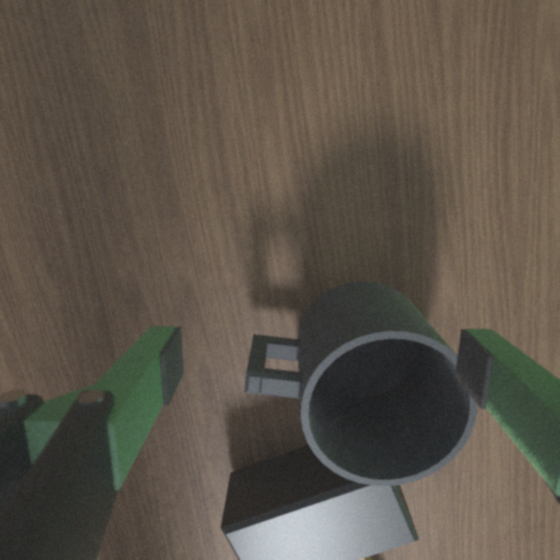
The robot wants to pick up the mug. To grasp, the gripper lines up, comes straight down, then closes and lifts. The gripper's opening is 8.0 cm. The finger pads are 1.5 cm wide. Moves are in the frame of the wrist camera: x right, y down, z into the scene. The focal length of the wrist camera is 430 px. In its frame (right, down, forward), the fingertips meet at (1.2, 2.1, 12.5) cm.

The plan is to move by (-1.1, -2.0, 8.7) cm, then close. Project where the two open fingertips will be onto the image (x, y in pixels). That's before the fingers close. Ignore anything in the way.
(199, 281) and (361, 282)

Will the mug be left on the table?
Yes.
